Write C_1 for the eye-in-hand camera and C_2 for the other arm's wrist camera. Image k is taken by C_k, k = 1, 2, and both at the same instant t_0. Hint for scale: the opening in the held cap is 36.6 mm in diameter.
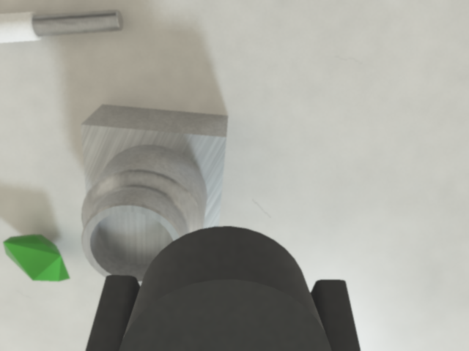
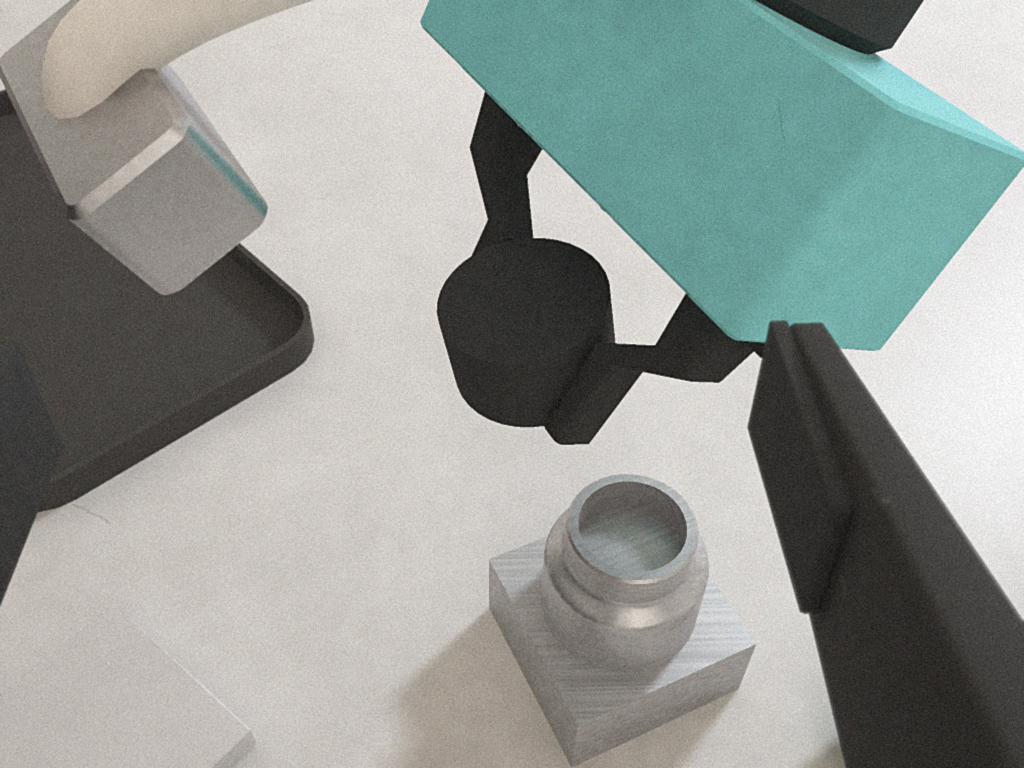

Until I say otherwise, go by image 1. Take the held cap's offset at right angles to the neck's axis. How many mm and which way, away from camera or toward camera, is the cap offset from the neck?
19.5 mm toward the camera.
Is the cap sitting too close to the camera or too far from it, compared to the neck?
Too close
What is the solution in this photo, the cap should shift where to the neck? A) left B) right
A
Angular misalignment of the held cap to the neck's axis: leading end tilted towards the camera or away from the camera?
away
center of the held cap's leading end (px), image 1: [224, 302]
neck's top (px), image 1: [132, 248]
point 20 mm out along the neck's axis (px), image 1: [117, 287]
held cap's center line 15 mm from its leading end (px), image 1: [224, 344]
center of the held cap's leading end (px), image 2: [535, 363]
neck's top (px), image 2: [632, 525]
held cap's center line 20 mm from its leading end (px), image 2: [524, 308]
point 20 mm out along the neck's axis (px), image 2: [640, 479]
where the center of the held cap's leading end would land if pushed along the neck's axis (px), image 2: [530, 458]
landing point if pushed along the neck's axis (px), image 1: [228, 219]
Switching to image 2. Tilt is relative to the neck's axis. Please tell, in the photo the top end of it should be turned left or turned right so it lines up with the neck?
right
